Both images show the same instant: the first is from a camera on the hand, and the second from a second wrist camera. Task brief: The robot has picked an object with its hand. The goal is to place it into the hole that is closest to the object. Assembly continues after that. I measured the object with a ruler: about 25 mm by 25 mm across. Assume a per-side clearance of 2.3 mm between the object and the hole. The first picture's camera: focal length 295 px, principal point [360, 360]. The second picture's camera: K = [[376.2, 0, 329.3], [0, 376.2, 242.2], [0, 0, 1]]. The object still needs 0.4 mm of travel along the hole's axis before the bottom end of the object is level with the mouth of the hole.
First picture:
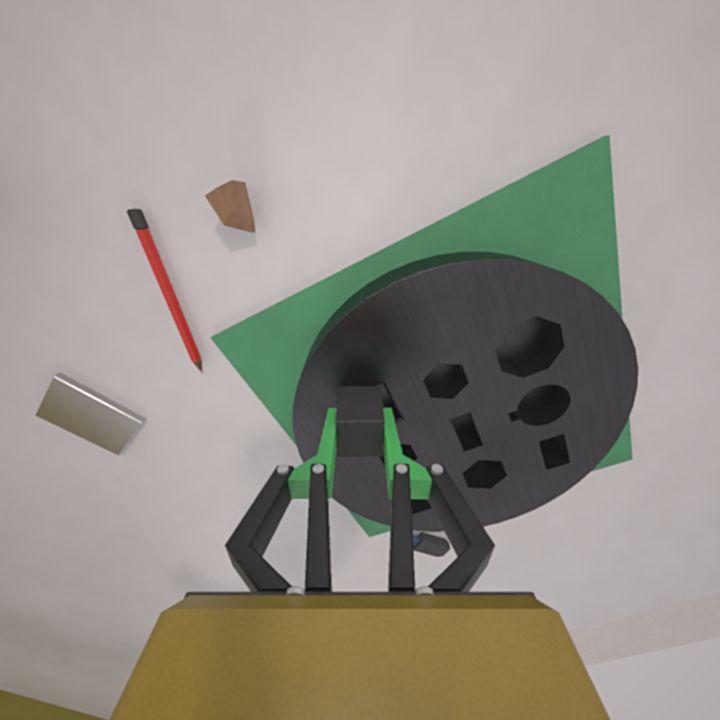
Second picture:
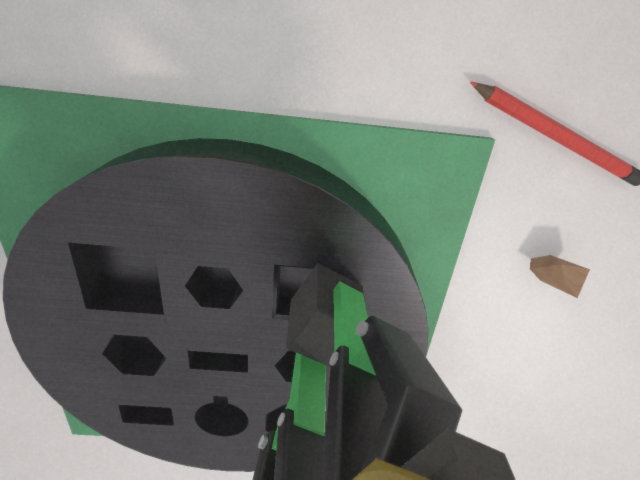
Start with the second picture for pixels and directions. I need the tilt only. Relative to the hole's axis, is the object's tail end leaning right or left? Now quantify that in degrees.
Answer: Right, 1 deg

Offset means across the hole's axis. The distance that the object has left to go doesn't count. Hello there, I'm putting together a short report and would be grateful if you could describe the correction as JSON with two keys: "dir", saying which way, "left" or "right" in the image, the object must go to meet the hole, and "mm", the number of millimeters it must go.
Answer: {"dir": "left", "mm": 9}

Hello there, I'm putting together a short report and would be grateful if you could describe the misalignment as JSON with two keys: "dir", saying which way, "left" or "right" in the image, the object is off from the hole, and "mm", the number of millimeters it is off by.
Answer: {"dir": "right", "mm": 9}

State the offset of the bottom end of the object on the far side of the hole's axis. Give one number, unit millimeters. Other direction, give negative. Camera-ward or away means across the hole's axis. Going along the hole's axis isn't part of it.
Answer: -3

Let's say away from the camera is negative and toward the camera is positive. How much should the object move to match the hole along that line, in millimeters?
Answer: -3 mm

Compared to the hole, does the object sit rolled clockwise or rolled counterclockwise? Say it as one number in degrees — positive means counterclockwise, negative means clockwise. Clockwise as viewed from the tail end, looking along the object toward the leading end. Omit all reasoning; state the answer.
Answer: -26

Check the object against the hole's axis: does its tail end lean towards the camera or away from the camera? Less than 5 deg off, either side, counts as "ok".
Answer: ok

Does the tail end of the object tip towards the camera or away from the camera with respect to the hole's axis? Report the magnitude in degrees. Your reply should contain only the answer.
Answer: Away, 1 deg

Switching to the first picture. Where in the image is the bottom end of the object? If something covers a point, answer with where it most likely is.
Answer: [359, 402]

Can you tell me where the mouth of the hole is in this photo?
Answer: [370, 411]

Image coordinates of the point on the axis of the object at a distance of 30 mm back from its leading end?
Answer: [360, 436]

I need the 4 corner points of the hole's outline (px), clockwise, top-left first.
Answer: [339, 402], [382, 384], [401, 419], [360, 434]

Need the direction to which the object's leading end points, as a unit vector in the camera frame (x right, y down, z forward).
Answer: [-0.01, -0.46, 0.89]

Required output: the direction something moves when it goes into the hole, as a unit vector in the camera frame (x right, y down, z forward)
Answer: [-0.01, -0.47, 0.88]

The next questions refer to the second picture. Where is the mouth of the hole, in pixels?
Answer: [306, 295]

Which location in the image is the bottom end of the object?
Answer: [326, 291]

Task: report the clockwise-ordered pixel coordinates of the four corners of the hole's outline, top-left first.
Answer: [277, 267], [340, 273], [333, 321], [275, 316]

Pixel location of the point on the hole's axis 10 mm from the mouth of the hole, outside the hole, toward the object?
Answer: [305, 308]

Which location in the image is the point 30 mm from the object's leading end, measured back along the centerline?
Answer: [327, 336]

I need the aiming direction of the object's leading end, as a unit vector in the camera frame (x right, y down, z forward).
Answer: [-0.02, -0.50, 0.86]

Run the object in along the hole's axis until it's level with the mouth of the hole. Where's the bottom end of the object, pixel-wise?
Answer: [326, 291]

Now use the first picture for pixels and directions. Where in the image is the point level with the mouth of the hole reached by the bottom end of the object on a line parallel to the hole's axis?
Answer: [359, 402]
